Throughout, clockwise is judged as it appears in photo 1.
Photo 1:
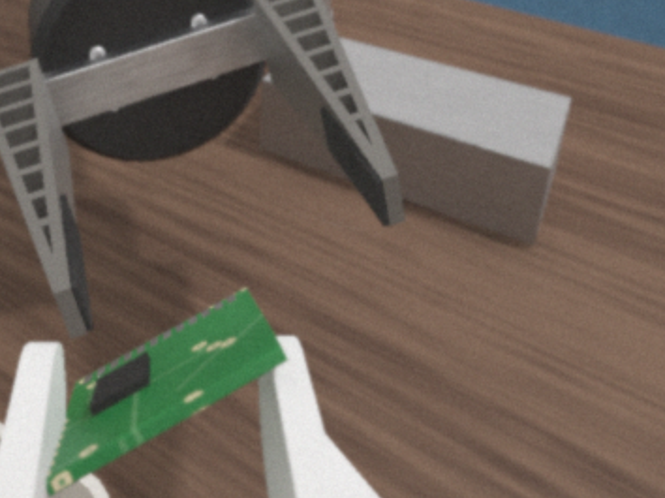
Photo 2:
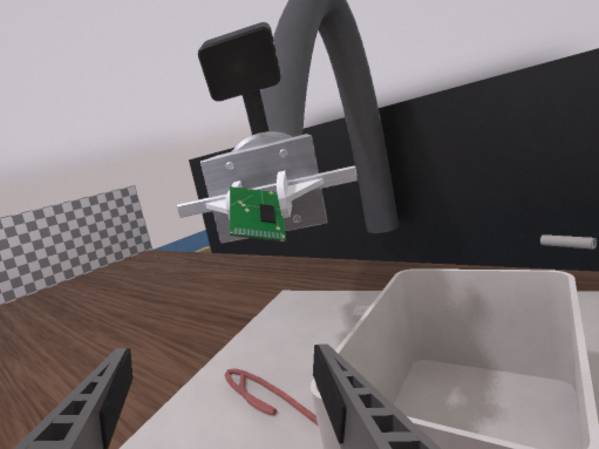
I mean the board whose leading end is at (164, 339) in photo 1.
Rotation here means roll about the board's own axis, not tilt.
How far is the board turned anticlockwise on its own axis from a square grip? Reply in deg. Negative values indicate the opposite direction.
+26
